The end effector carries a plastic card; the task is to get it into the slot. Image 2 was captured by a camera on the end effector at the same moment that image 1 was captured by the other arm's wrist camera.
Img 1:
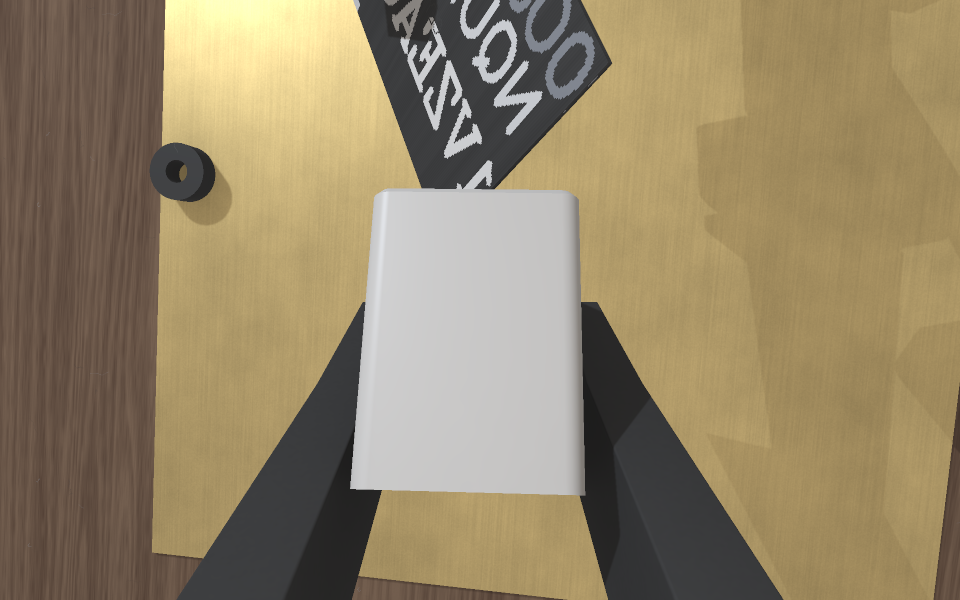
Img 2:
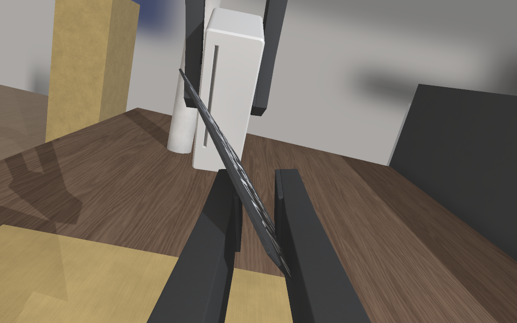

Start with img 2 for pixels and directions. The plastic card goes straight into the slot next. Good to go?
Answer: Not yet. Tilt the plastic card's back end 21° left, pivoting on its tip. Twist it 34° clockwise, as seen from its back end. Move the plastic card 2.3 mm left and 2.8 mm away from the camera. Then slide it straight in.

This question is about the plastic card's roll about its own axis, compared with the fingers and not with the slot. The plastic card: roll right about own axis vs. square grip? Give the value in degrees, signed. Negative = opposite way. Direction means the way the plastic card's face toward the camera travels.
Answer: -22
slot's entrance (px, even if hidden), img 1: [524, 276]
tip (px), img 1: [512, 169]
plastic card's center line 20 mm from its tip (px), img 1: [475, 80]
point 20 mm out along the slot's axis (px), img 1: [525, 173]
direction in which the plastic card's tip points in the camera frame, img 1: [0.34, 0.90, -0.28]
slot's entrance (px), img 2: [209, 101]
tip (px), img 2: [211, 118]
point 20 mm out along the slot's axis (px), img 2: [205, 123]
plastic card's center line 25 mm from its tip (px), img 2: [229, 152]
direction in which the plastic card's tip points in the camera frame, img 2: [-0.37, -0.62, 0.69]
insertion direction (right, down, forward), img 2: [-0.02, -0.61, 0.79]
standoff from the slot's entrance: 19.4 mm
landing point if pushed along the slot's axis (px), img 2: [215, 97]
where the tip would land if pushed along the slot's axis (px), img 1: [510, 271]
